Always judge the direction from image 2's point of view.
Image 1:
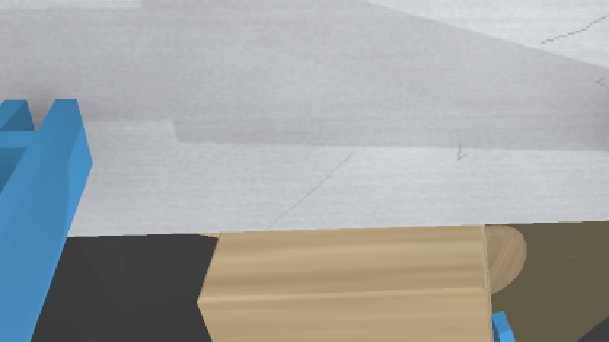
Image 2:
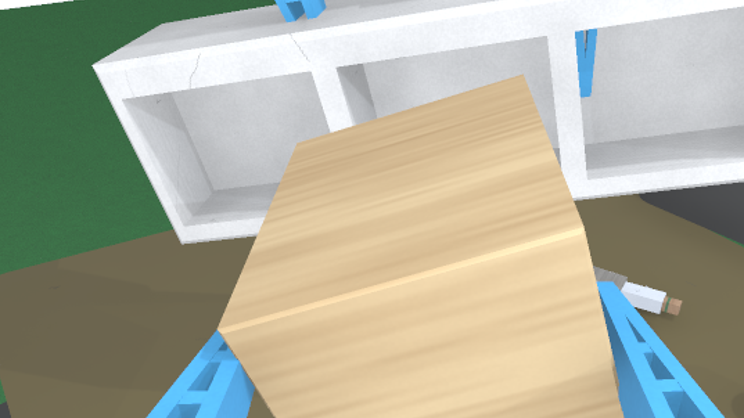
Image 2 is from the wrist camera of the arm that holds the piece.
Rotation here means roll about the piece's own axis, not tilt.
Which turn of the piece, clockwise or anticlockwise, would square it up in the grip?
Clockwise
